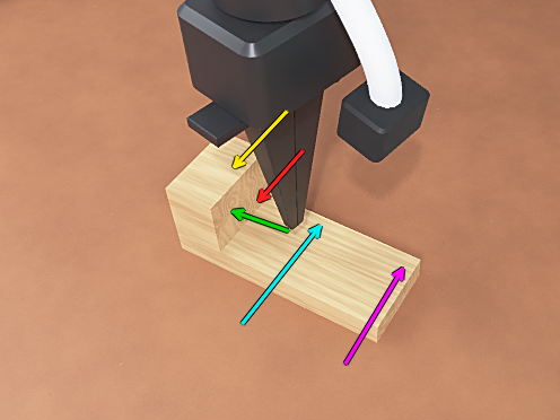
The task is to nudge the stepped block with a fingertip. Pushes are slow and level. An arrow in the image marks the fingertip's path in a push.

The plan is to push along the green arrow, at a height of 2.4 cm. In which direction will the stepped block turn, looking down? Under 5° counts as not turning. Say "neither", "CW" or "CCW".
neither
